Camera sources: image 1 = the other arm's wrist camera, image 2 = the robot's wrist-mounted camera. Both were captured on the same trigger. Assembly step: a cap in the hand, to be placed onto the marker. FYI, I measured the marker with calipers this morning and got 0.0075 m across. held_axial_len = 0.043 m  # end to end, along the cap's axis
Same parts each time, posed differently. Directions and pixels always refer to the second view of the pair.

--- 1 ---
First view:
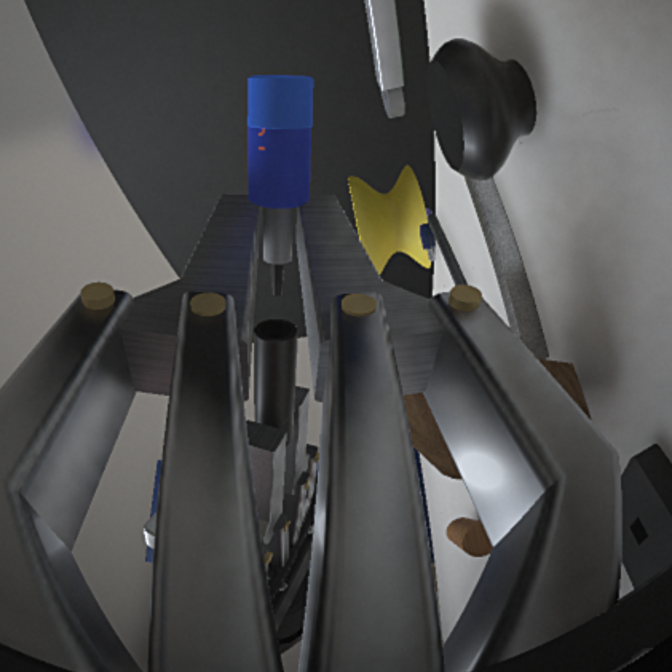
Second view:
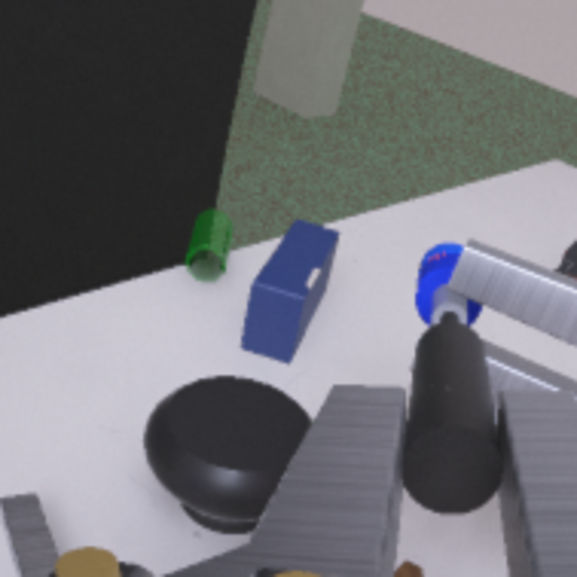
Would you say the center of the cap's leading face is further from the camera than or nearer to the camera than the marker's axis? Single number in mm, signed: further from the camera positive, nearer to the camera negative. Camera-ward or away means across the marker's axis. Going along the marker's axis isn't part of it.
0
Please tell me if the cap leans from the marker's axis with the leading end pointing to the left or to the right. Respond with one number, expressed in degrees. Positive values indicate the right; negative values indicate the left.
0.0
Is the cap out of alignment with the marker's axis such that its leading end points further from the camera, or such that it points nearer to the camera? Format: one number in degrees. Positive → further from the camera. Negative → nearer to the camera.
0.0
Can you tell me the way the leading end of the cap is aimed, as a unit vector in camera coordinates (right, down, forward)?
[-0.02, -0.13, 0.99]

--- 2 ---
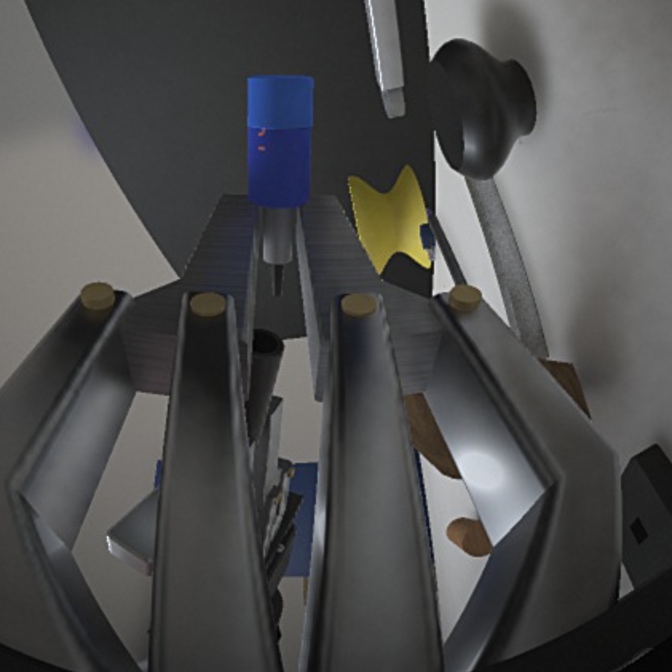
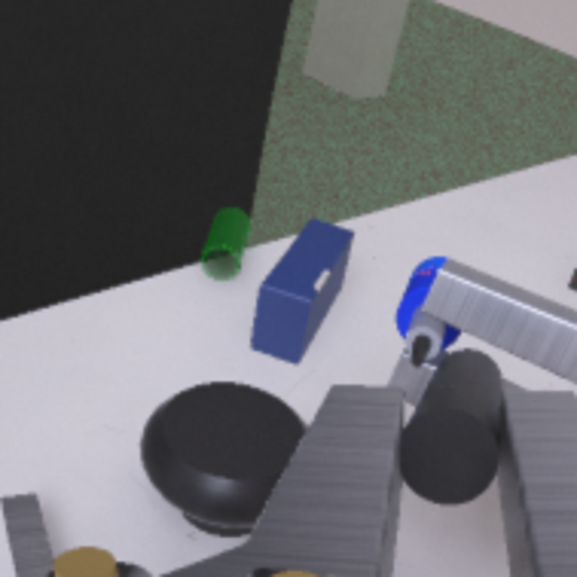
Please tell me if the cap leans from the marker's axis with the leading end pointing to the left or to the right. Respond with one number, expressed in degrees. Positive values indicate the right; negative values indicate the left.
2.7
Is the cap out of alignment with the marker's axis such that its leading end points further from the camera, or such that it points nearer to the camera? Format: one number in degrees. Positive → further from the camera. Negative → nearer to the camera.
9.8
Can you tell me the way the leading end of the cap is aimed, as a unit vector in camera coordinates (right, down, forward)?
[0.06, 0.02, 1.00]

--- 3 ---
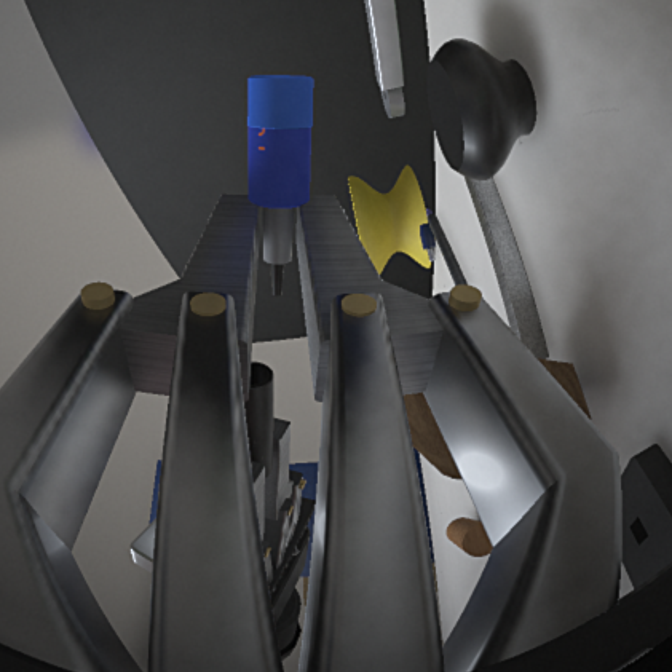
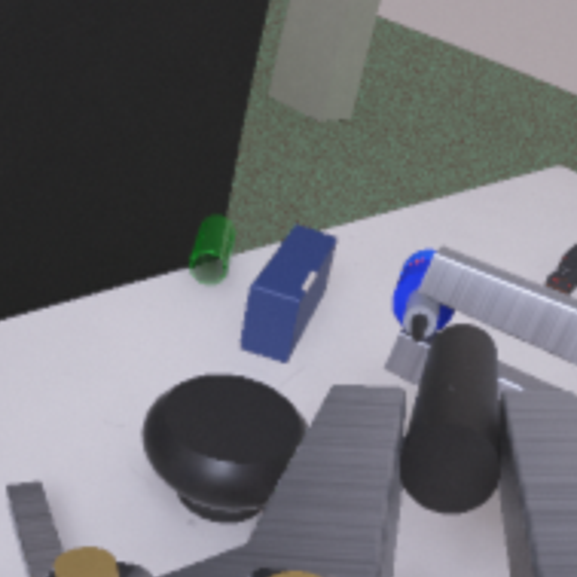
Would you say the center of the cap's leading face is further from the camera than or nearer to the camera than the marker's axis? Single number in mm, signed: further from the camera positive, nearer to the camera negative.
-4
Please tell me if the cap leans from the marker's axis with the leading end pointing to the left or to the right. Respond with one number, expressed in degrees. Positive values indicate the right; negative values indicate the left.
2.0
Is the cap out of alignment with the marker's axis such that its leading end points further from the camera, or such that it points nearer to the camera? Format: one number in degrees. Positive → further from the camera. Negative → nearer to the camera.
0.1
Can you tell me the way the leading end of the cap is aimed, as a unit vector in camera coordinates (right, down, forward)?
[0.04, -0.12, 0.99]
